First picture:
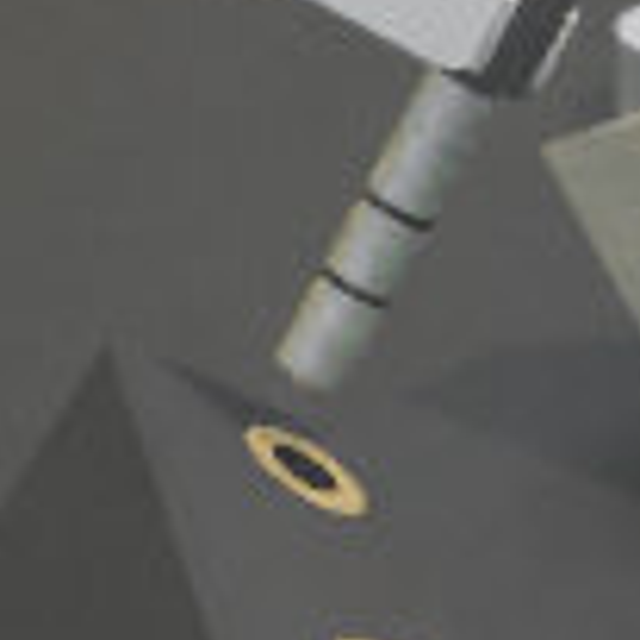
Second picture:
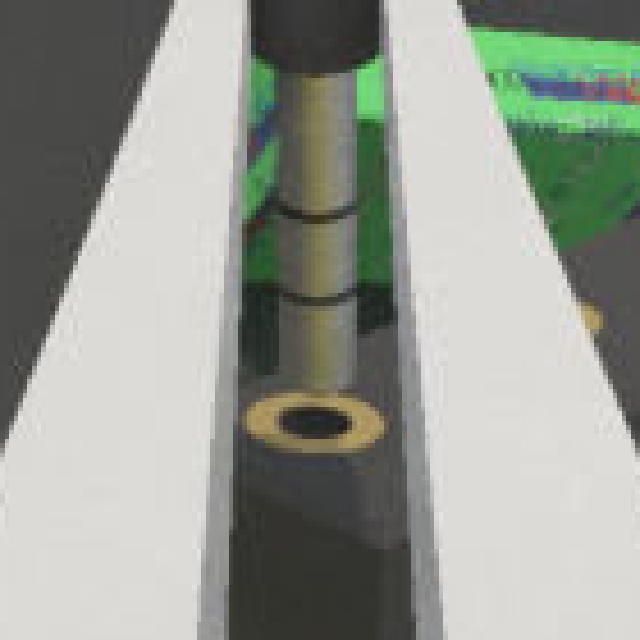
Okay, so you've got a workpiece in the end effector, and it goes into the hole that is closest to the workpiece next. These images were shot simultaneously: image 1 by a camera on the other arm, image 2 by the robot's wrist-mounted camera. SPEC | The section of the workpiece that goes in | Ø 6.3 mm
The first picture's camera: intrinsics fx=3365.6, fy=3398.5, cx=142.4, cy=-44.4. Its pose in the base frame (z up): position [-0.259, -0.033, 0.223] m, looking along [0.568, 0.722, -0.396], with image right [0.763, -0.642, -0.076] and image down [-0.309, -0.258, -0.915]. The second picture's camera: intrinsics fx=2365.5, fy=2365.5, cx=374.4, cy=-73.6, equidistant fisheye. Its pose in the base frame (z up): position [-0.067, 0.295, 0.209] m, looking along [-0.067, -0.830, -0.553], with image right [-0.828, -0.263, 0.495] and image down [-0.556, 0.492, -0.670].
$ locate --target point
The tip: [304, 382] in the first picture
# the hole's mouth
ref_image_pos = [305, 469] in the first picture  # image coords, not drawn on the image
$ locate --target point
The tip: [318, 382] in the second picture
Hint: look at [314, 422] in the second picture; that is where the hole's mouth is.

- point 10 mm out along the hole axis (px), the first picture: [367, 374]
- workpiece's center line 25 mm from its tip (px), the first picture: [442, 123]
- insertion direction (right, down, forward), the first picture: [-0.51, 0.82, 0.24]
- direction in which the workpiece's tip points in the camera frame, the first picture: [-0.46, 0.88, 0.14]
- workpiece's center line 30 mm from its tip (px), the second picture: [316, 48]
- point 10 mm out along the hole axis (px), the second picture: [320, 315]
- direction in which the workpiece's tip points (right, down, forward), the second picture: [0.00, 0.94, 0.35]
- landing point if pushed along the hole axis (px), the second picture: [315, 445]
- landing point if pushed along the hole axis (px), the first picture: [268, 436]

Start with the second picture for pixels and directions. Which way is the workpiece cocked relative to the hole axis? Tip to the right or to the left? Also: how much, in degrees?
right, 3°

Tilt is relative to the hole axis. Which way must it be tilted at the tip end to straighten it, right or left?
left

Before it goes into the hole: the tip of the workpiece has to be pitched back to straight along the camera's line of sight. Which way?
Toward the lens

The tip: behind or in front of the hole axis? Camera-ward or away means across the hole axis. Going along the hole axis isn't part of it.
in front

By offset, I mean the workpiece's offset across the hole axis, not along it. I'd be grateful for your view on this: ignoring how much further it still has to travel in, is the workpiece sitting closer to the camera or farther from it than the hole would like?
closer

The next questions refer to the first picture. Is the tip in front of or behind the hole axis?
behind

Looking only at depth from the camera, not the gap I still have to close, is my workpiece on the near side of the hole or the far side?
It's on the far side.
